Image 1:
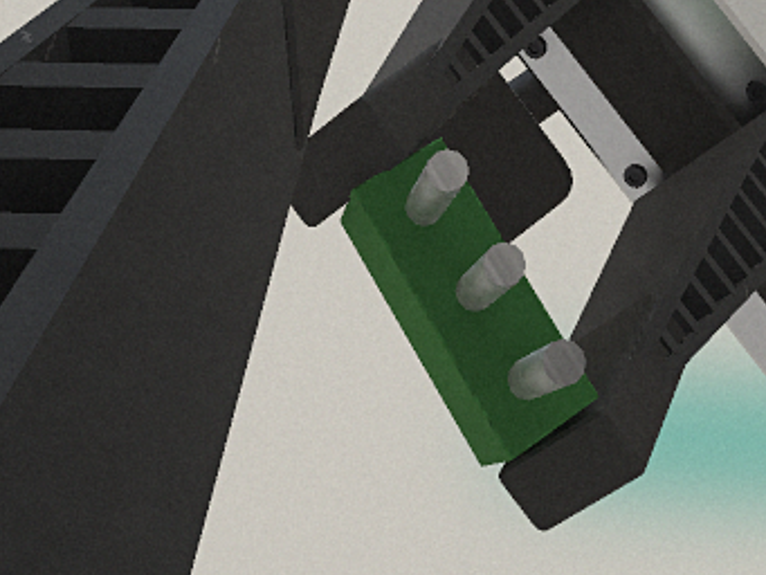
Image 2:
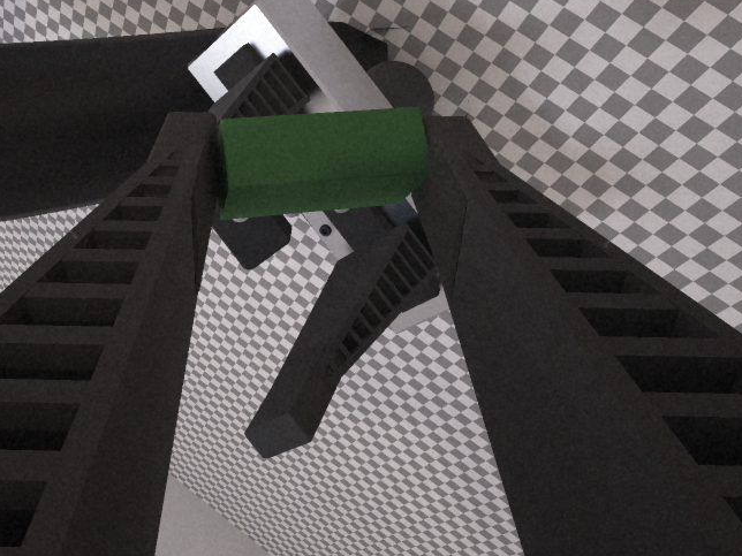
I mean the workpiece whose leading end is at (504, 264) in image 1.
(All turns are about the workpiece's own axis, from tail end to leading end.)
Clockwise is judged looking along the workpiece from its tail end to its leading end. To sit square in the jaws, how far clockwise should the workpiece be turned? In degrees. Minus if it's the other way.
8.7
